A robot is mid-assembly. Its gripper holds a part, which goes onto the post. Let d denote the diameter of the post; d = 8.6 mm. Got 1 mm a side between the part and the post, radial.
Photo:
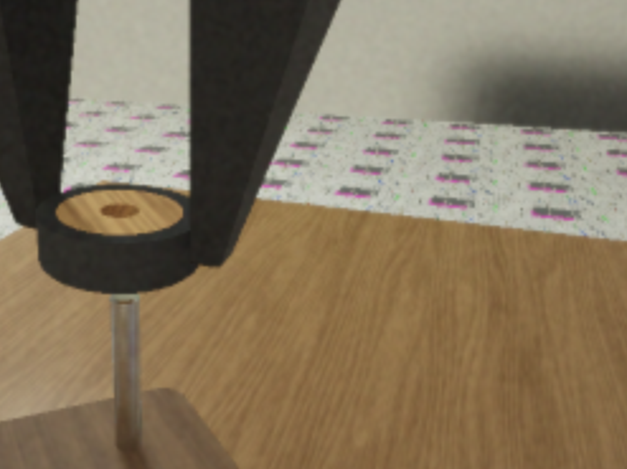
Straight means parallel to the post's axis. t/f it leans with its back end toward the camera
true

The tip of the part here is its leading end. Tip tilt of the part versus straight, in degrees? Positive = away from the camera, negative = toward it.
+1.6°

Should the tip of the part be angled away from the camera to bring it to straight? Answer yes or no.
no
